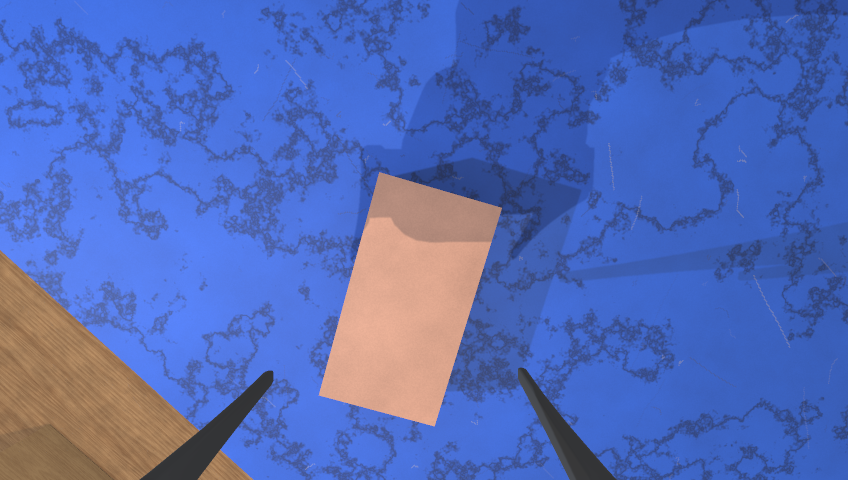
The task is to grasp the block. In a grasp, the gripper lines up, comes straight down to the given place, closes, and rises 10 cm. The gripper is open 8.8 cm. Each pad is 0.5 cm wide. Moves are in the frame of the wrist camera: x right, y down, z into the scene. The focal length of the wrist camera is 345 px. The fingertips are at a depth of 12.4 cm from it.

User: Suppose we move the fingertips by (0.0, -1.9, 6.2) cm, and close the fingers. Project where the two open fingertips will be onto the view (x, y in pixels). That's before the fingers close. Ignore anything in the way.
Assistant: (324, 296) and (487, 294)

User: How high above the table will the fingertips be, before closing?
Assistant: 2.4 cm

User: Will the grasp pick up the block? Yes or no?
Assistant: Yes
